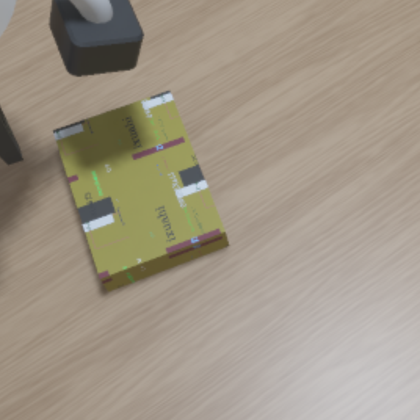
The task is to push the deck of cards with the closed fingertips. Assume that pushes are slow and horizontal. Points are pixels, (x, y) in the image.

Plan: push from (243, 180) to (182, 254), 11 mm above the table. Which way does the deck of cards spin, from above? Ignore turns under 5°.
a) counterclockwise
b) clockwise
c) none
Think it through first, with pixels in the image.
In the image, it goes mostly down.
The center of mass is at (140, 187).
The push's line passes right of the center of mass.
Pushing down, right of the center of mass, turns it clockwise.
Answer: b
